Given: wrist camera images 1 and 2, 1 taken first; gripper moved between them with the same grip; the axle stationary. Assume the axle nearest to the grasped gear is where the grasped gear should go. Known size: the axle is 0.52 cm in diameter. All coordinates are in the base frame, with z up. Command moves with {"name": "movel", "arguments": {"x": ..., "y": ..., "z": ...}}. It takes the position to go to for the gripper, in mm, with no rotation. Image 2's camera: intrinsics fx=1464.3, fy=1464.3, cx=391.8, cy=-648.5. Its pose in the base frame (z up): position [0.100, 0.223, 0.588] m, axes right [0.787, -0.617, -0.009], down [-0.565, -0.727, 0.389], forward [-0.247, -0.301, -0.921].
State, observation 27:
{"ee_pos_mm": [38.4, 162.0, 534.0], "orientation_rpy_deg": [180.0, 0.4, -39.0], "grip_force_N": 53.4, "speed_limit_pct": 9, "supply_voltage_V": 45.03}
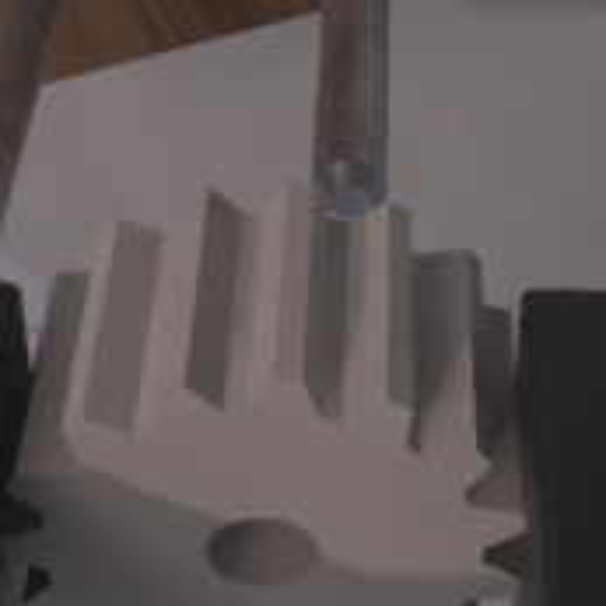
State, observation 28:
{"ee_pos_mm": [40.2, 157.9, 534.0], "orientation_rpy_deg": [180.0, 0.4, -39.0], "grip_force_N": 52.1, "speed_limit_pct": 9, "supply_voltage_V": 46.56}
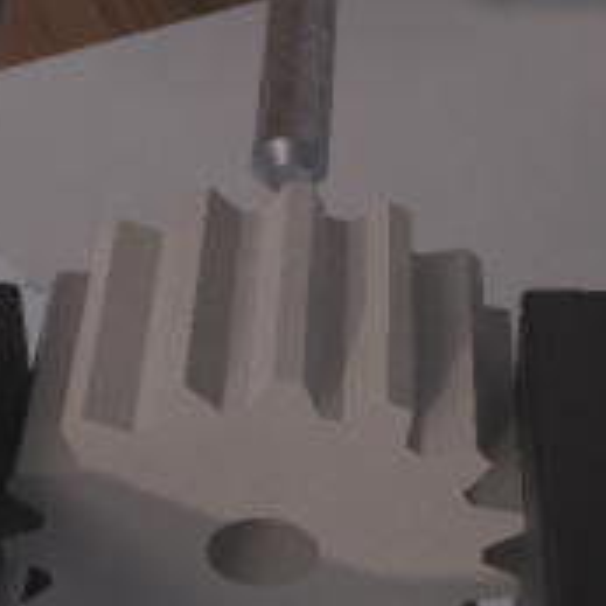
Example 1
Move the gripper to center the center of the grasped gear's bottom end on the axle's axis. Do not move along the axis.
{"name": "movel", "arguments": {"x": 40.2, "y": 158.1, "z": 534.0}}
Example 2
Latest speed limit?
9%
